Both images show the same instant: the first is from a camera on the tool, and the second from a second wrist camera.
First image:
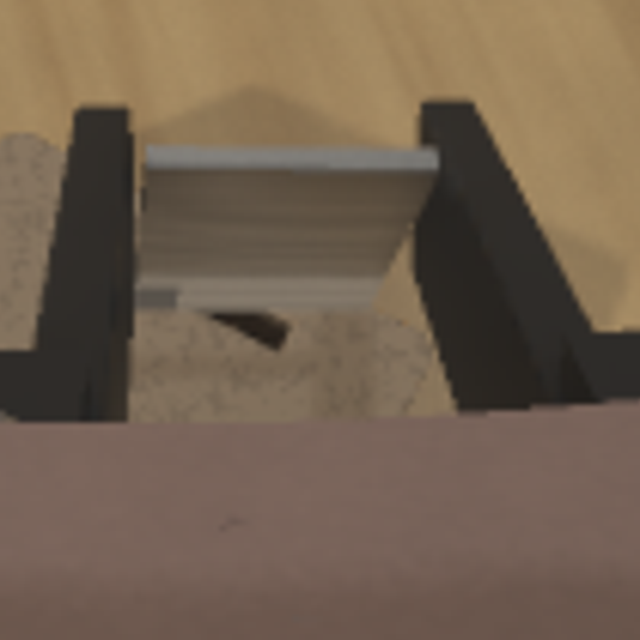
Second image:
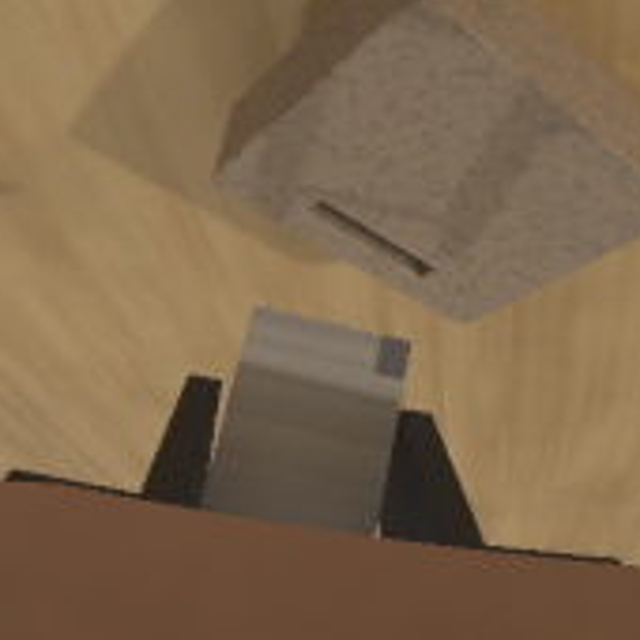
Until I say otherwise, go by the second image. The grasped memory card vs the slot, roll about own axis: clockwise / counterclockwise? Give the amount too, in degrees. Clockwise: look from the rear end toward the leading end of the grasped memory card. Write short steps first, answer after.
Across its leading end, its midline runs from (253, 306) to (410, 344)
Matched to the slot, that would run from (266, 291) to (392, 356)
So it's rolled about 29° counterclockwise
Answer: 29° counterclockwise
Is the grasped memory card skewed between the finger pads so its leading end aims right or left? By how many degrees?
5° right
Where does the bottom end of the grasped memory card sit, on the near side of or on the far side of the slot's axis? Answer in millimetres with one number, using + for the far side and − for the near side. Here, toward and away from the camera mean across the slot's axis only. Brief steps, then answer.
The second image: leading end at (332, 325), slot at (372, 242)
The first image: leading end at (249, 302), slot at (189, 287)
Let g be the gap along the axis, d the offset away from the second image's camera, and s the offset to the right in the second image
s ≈ -4.6 mm
In the second image it looks 12.9 mm out along the axis: 0.8 g + 0.6 d + 0.01 s = 12.9
In the first image it looks -1.0 mm out along the axis: 0.27 g + 0.94 d - 0.19 s = -1.0
Solving: g = 22.5 mm, d = -8.5 mm
Answer: -8.5
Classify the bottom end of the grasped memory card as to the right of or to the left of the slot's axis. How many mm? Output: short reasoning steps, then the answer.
Leading end at (332, 325), slot at (372, 242)
Gap along the axis ≈ 22.5 mm
Pushed straight in, it lands at (349, 208)
Its miss has a component of 27.3 px left
Scale that way ≈ 5.99 px/mm
Offset = 27.3 / 5.99 = 4.6 mm
Answer: 4.6 mm left
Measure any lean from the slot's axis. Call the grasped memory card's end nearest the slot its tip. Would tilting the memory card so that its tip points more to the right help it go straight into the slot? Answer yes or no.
no
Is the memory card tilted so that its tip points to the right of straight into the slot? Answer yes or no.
yes
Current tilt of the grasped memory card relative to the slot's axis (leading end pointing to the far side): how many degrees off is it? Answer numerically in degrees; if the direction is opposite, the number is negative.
-6
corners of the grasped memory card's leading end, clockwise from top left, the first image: (129, 291), (366, 292), (367, 311), (129, 311)
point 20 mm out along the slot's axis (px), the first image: (194, 236)
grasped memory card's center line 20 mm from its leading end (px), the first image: (276, 220)
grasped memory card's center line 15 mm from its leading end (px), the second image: (311, 419)
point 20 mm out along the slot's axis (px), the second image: (359, 343)
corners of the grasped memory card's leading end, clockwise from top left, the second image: (254, 303), (411, 341), (408, 346), (253, 309)
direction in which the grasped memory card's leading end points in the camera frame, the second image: [0.21, -0.87, 0.44]
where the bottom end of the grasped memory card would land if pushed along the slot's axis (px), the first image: (236, 352)
